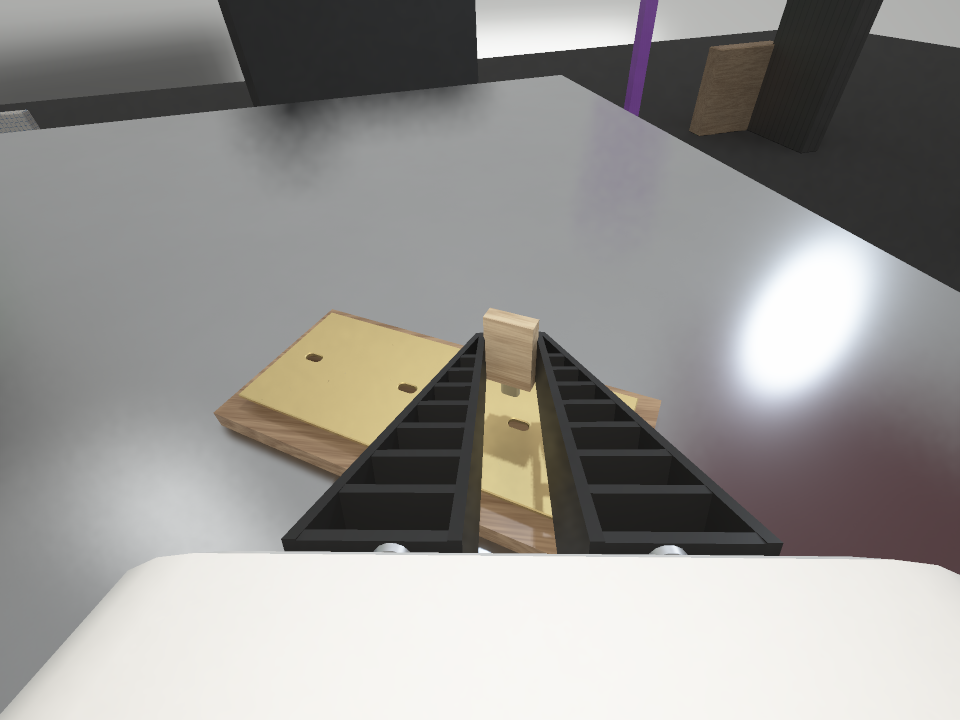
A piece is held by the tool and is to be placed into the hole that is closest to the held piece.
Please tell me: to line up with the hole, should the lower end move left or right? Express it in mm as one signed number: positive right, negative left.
3
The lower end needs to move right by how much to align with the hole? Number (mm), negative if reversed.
3
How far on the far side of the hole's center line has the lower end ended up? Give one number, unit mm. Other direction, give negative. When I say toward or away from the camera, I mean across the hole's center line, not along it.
6
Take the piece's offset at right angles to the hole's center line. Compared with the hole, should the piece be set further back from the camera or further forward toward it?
Further forward
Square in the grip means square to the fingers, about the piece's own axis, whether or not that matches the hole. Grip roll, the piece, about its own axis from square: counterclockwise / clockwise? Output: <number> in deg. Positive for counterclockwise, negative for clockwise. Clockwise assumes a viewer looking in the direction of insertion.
-23.5
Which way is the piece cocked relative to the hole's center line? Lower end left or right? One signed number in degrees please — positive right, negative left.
-0.1
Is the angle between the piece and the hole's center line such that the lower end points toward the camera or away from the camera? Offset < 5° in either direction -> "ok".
ok
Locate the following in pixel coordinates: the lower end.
(510, 392)
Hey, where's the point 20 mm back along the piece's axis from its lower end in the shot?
(510, 352)
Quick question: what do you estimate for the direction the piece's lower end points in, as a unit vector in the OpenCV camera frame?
[0.04, 0.73, 0.68]
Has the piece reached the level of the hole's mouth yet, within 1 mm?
No
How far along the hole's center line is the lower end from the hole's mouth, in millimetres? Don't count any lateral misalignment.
11 mm
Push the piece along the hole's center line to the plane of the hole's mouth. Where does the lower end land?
(510, 411)
